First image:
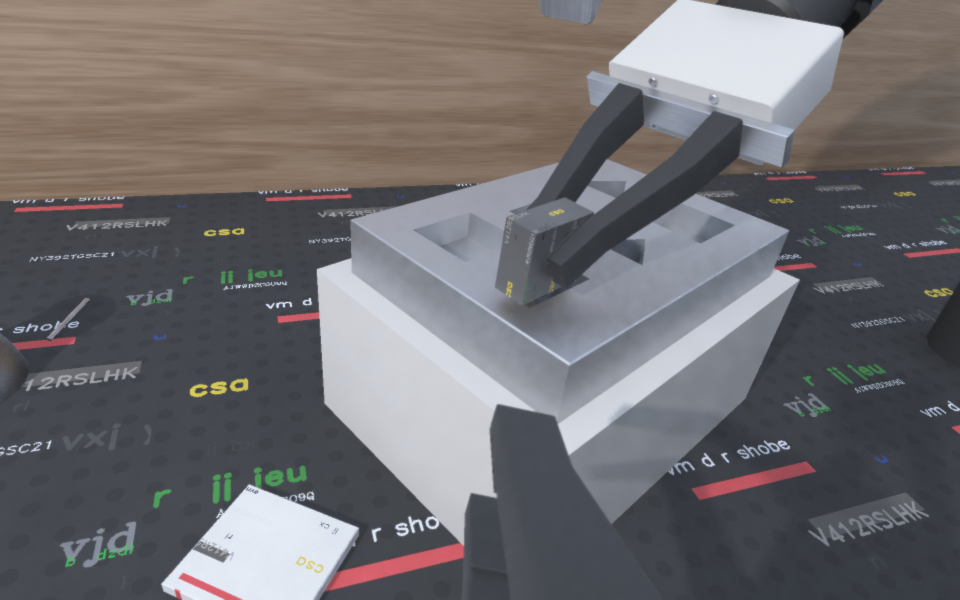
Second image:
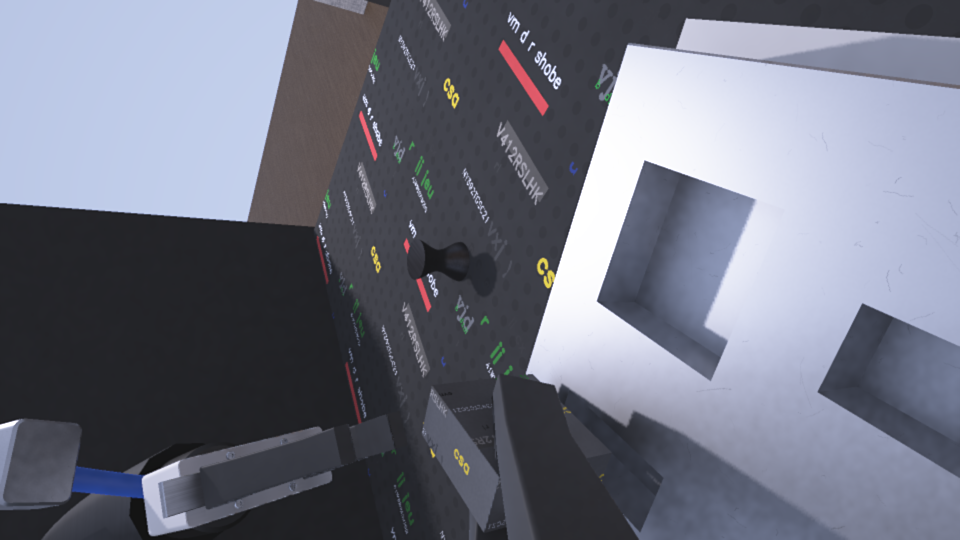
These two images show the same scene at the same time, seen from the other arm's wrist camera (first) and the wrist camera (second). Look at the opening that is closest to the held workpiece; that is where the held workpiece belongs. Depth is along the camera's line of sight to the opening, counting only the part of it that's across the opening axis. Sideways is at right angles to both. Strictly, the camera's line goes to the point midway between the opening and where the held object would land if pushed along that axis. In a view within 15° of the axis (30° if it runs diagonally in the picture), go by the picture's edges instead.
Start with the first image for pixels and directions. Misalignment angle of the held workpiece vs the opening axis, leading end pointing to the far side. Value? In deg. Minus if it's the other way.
1
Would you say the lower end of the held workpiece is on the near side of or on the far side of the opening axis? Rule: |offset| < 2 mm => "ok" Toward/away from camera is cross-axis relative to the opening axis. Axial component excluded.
near side
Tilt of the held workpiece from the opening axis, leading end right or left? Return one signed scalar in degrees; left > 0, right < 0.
2
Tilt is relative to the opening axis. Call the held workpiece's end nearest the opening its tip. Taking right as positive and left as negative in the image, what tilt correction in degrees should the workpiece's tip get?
2°
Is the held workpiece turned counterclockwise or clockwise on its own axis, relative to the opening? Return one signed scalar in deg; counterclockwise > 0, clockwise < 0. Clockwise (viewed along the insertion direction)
0
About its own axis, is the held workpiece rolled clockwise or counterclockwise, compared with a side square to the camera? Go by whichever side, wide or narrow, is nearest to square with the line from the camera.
clockwise
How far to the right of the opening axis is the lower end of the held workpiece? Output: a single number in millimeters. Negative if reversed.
-6.5
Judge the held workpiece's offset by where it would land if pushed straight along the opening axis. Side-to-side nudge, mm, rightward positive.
6.5 mm
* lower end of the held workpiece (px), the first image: (536, 283)
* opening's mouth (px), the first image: (550, 283)
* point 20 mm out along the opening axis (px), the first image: (557, 247)
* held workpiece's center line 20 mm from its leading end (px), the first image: (544, 247)
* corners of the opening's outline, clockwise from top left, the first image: (509, 287), (562, 263), (590, 278), (537, 304)
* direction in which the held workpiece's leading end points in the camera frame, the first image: [-0.12, 0.81, 0.57]
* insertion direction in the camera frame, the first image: [-0.09, 0.83, 0.55]
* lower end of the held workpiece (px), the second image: (561, 433)
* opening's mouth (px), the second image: (602, 455)
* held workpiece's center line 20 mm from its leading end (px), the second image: (507, 443)
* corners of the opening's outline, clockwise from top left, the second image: (569, 389), (663, 477), (640, 532), (553, 437)
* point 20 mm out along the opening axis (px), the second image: (548, 465)
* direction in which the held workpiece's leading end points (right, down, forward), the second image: [0.86, 0.00, 0.52]
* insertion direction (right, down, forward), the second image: [0.85, 0.04, 0.53]
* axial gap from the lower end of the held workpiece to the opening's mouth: 5.0 mm
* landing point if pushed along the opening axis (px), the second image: (573, 431)
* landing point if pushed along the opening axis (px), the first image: (535, 292)
